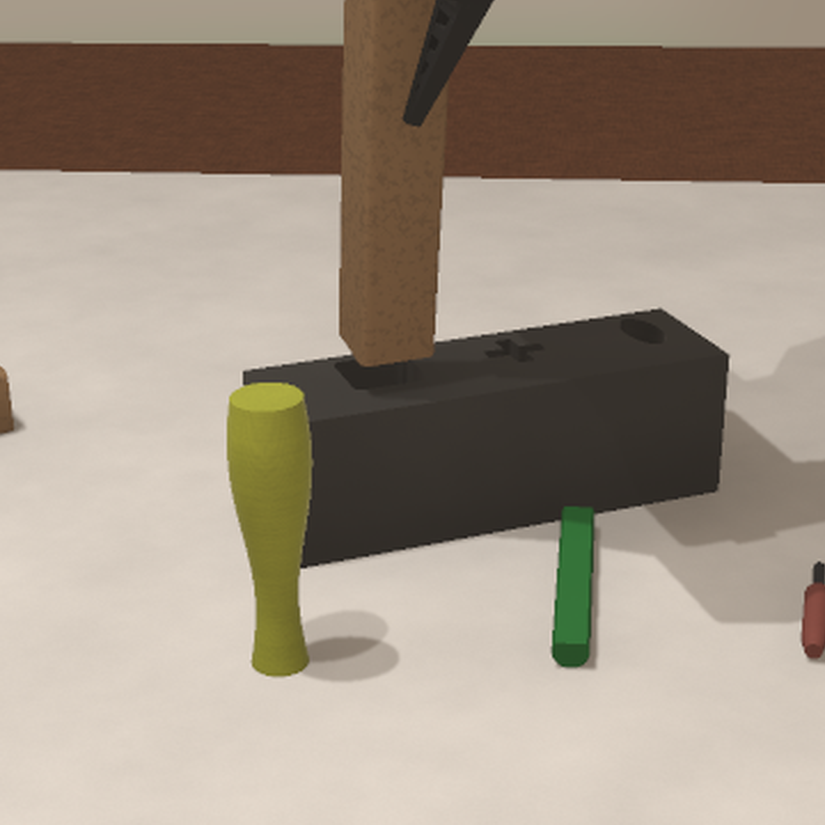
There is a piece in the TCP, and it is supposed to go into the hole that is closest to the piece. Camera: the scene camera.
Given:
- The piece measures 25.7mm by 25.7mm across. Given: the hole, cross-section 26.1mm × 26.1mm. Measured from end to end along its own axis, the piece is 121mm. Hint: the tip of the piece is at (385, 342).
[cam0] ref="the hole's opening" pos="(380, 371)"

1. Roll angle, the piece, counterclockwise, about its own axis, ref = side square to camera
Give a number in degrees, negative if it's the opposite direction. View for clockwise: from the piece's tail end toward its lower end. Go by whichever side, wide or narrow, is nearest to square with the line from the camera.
21
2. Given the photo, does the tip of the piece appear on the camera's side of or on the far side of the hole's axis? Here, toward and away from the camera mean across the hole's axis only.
camera's side
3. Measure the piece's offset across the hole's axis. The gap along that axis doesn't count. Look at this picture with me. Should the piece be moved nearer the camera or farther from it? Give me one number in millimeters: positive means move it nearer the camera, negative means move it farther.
-8.3 mm
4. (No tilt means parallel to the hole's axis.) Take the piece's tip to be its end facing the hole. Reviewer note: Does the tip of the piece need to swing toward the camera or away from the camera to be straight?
The tip needs to swing 8° toward the camera.
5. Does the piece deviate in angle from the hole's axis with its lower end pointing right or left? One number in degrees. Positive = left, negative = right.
3
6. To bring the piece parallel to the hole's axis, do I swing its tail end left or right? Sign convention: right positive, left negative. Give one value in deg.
-3
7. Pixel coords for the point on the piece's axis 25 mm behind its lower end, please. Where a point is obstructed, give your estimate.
(388, 274)
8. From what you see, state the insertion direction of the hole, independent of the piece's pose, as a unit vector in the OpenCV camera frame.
[0.02, 0.89, 0.46]
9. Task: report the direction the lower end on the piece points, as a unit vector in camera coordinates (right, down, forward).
[-0.02, 0.81, 0.58]
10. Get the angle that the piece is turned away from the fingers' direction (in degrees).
17
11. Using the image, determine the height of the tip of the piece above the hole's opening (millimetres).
13.4
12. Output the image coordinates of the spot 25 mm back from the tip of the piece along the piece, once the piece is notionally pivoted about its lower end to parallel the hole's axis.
(384, 269)
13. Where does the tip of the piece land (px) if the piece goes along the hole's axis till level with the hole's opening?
(386, 380)
